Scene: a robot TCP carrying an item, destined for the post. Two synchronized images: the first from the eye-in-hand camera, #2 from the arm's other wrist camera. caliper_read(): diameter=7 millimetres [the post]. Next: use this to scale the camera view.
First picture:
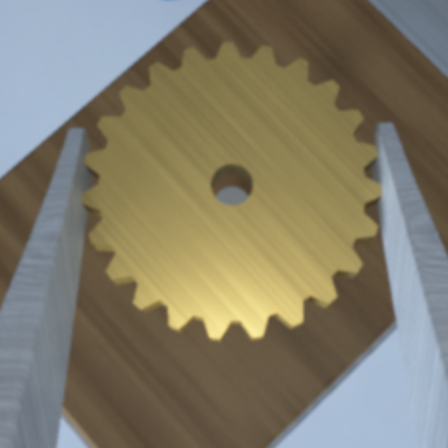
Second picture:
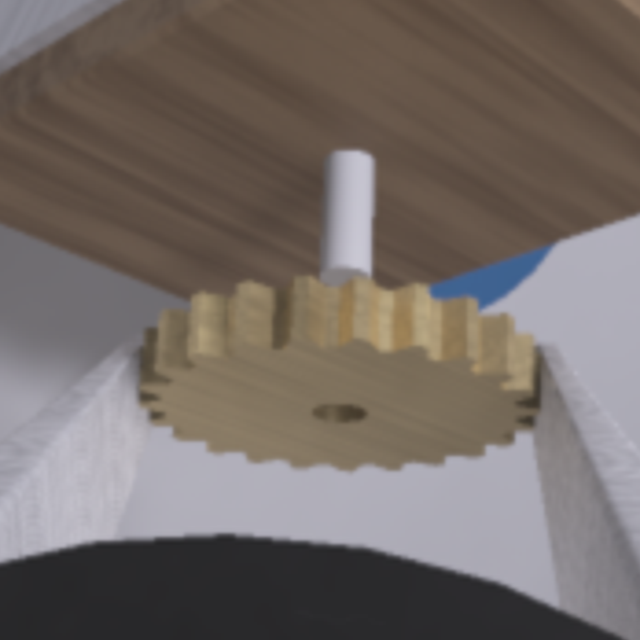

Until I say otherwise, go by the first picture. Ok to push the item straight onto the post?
Yes. It's lined up and straight, so guide it straight on.
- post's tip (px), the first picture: (232,204)
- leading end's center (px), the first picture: (232,193)
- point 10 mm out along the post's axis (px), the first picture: (231,194)
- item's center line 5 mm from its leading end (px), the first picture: (232,187)
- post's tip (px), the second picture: (344,277)
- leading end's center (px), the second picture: (341,357)
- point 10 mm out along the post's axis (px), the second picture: (342,346)
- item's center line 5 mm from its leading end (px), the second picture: (340,393)
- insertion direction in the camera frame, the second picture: [0.02, -0.93, 0.37]
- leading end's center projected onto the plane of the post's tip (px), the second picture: (344,277)
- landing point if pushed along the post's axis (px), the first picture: (232,205)
